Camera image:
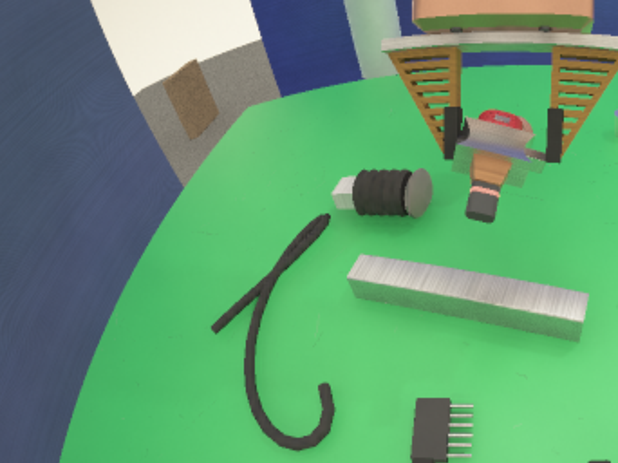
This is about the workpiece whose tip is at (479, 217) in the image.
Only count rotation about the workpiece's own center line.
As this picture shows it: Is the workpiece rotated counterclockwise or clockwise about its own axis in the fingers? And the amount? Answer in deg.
17° clockwise
